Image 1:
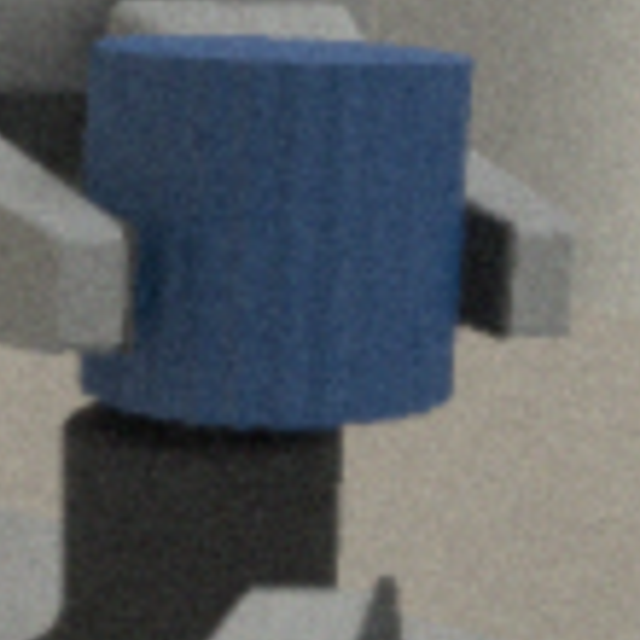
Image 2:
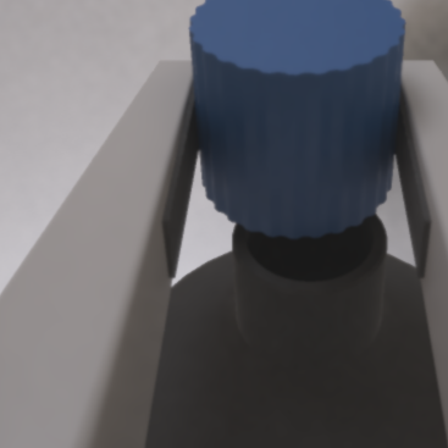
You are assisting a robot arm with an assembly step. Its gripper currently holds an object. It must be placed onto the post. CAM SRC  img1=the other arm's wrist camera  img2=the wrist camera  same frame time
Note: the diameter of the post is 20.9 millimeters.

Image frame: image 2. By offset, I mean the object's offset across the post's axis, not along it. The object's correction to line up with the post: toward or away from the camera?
Toward
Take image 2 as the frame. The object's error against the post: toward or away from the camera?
Away
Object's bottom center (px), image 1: (264, 387)
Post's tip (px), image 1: (203, 419)
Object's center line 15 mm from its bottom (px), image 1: (274, 176)
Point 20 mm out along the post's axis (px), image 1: (214, 148)
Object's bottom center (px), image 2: (297, 172)
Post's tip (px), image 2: (309, 234)
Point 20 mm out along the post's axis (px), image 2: (311, 109)
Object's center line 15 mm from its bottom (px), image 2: (297, 81)
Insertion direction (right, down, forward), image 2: [0.00, 0.85, 0.53]
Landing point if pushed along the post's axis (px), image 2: (297, 194)
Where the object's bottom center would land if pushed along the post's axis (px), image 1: (262, 442)
